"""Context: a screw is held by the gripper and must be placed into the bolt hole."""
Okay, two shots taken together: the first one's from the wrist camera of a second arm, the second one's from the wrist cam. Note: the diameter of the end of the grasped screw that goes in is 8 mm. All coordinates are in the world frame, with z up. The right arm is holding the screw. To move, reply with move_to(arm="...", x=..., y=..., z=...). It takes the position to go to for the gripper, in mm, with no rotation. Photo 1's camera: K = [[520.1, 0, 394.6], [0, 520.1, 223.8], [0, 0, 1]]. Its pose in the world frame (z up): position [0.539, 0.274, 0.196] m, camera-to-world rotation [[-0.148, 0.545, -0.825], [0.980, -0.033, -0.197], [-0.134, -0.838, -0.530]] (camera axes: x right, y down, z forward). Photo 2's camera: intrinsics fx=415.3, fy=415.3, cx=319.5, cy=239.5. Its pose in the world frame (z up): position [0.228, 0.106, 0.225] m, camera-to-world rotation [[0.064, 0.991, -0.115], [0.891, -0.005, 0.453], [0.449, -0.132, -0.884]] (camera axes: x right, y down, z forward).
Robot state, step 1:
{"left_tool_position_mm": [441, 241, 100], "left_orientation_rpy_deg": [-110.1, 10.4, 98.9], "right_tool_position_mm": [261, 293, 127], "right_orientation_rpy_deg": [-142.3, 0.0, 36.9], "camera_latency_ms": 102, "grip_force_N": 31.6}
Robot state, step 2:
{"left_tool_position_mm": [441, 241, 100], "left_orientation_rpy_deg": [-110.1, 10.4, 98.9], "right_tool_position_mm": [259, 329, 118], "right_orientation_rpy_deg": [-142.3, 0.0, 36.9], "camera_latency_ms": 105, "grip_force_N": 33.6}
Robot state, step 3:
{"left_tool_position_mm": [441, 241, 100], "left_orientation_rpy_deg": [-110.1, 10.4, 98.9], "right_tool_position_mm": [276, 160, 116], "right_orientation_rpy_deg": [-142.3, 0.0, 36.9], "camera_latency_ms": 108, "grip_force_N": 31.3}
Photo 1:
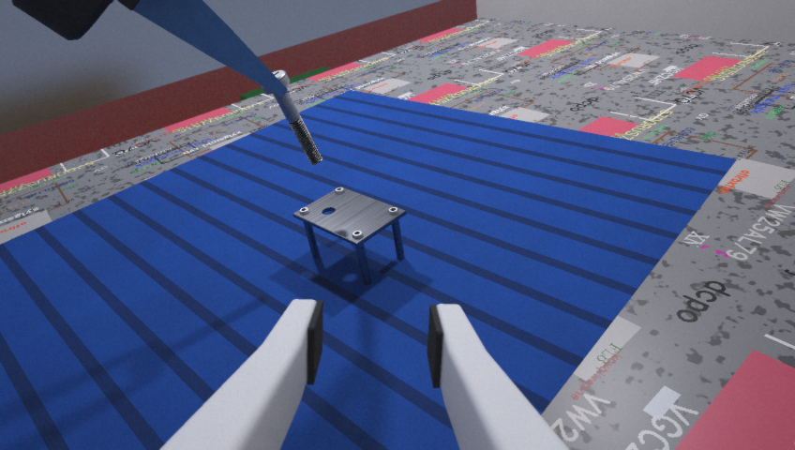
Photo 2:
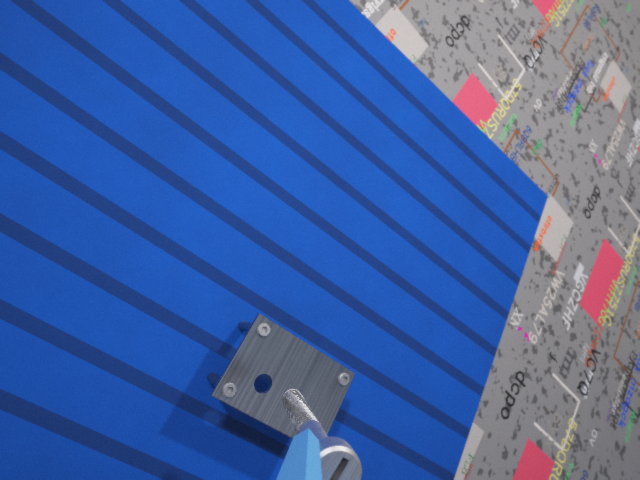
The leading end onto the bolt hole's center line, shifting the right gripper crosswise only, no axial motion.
move_to(arm="right", x=276, y=160, z=116)
